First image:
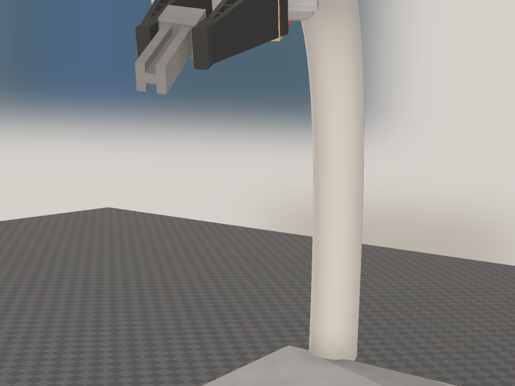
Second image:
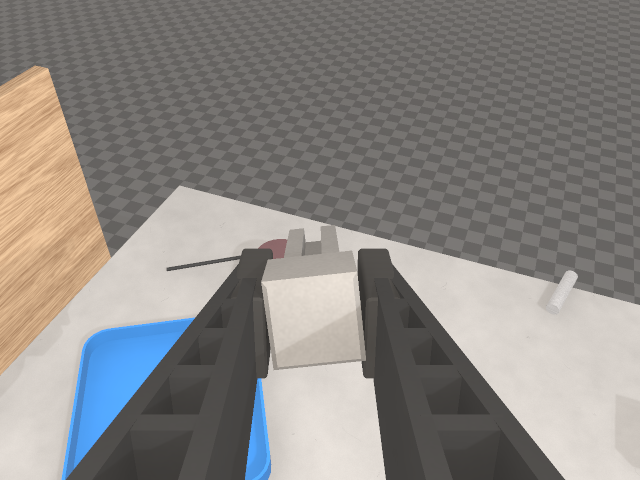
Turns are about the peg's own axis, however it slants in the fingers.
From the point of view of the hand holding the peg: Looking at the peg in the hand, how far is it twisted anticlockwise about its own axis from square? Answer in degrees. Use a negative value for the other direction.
6

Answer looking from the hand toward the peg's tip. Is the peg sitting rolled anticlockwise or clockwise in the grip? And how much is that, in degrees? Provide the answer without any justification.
anticlockwise, 6 degrees

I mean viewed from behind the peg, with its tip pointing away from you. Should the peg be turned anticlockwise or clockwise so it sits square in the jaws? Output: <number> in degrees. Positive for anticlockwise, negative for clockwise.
-6

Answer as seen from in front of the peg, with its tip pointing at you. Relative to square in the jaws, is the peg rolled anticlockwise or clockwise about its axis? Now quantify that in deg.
clockwise, 6 degrees
